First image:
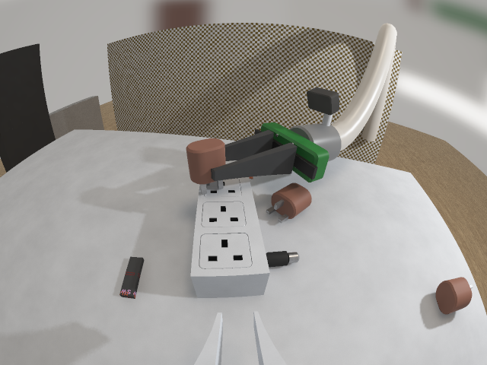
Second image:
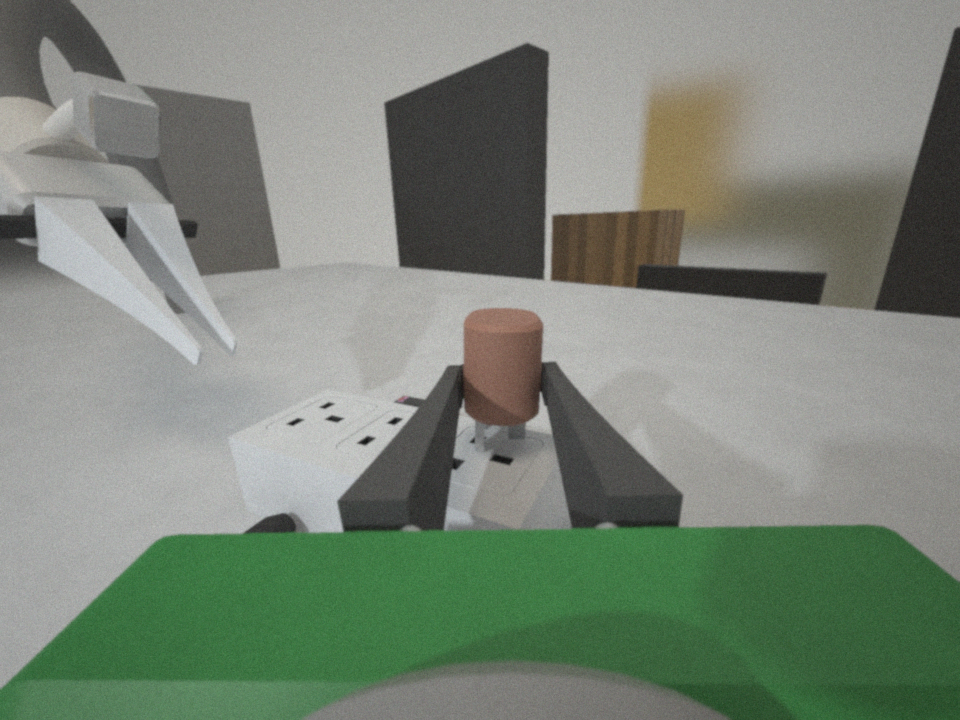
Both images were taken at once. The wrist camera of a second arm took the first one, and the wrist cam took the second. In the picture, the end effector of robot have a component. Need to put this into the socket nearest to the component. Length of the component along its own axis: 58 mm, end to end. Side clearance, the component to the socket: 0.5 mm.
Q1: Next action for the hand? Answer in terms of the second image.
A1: Swing the component's upper end 2° left, pivoting on its leading end. Turn it 24° clockwise, as seen from its upper end. Move the component 6.8 mm left and 15.0 mm toward the camera. Then push it straight in.
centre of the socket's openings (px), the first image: [222, 187]
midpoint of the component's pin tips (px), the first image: [209, 187]
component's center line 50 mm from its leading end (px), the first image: [205, 150]
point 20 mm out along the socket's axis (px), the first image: [222, 173]
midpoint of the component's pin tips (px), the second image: [500, 437]
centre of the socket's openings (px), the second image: [486, 455]
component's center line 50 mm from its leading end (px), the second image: [502, 334]
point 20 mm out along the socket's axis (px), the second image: [484, 414]
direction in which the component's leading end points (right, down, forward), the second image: [0.00, 0.95, 0.30]
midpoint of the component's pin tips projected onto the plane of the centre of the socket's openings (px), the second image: [500, 438]
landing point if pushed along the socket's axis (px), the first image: [209, 187]
